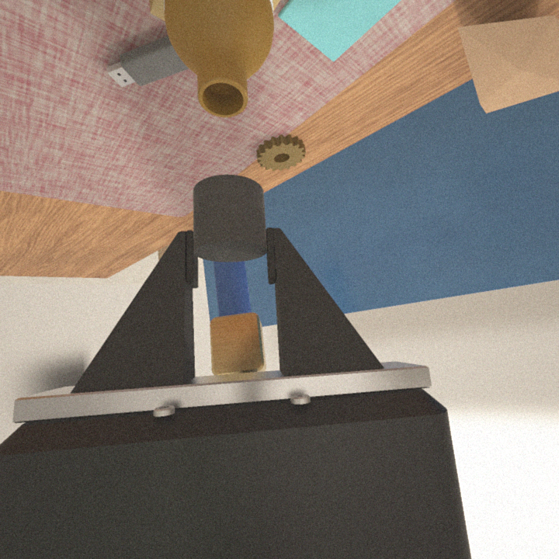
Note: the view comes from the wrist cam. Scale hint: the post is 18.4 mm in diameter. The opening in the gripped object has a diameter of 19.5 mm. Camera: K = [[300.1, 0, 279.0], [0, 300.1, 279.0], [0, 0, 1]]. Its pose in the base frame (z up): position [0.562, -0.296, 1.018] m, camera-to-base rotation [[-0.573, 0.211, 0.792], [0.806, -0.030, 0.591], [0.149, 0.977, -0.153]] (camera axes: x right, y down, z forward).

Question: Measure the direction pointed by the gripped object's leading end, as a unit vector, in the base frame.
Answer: [-0.02, 0.09, -1.00]
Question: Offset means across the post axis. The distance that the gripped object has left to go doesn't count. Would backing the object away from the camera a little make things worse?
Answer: No
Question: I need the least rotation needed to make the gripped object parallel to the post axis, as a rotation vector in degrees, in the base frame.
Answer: [1, -1, 0]
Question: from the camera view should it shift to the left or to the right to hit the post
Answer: to the left
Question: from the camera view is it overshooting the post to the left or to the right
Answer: to the right
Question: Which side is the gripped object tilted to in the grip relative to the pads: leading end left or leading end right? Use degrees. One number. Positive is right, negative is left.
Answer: 0.0
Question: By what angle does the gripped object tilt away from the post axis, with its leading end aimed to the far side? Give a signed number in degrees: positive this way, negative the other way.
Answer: -1.0
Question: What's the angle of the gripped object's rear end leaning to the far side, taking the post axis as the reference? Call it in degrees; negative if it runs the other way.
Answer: 1.0
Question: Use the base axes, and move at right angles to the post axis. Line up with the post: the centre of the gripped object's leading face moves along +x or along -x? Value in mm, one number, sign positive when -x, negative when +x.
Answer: -4.8
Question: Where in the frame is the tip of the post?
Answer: (223, 100)
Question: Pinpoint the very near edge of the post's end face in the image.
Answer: (222, 78)
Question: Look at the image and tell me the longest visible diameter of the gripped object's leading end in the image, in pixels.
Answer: 70
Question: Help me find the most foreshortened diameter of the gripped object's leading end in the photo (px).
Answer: 34
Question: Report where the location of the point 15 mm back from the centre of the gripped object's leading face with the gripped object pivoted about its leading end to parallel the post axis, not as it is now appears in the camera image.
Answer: (230, 235)
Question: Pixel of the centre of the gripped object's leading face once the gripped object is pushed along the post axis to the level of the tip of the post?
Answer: (225, 89)
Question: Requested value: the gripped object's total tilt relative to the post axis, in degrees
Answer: 1.1
